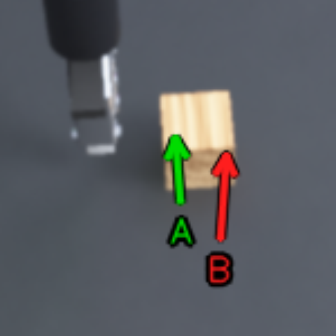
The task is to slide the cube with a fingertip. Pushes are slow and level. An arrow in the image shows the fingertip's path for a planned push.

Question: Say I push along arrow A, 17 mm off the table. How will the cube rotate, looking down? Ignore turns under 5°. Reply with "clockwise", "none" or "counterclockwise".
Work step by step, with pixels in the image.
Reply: The push goes from (180, 201) to (175, 138).
In the image, it goes mostly up.
The center of mass is at (197, 140).
The push's line passes left of the center of mass.
Pushing up, left of the center of mass, turns it clockwise.
Answer: clockwise
